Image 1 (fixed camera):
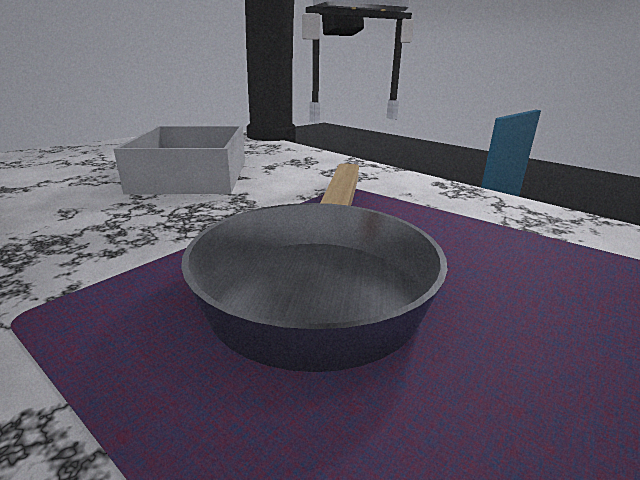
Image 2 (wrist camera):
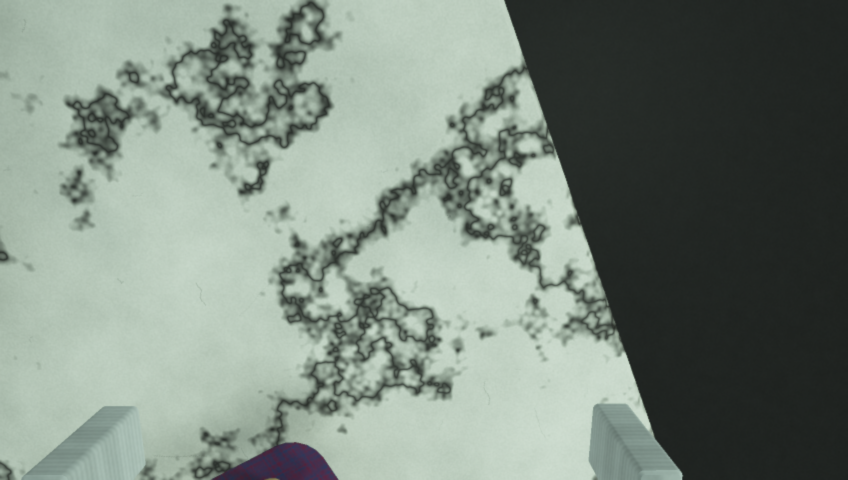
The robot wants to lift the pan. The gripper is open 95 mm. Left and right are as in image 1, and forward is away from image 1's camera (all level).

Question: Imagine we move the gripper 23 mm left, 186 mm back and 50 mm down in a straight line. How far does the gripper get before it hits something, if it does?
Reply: About 185 mm
